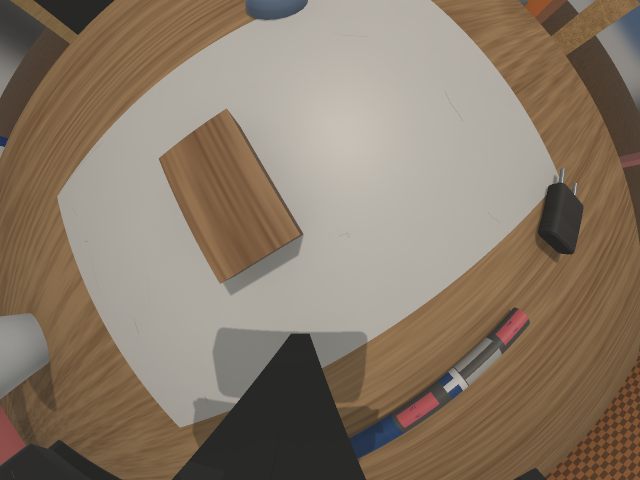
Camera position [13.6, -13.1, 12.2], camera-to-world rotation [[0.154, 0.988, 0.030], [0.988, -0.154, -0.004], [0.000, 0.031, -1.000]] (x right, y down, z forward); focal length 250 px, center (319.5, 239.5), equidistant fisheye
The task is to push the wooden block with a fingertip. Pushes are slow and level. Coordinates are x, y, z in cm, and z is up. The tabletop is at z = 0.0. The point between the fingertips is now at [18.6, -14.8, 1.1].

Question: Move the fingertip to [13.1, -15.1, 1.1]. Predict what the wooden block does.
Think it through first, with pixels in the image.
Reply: The push goes from [300, 341] to [274, 229].
In the image, it goes mostly up.
The center of mass is at [228, 194].
The push's line passes right of the center of mass.
Pushing up, right of the center of mass, turns it counterclockwise.
Answer: It slides, and turns counterclockwise by about 10° (seen from above).
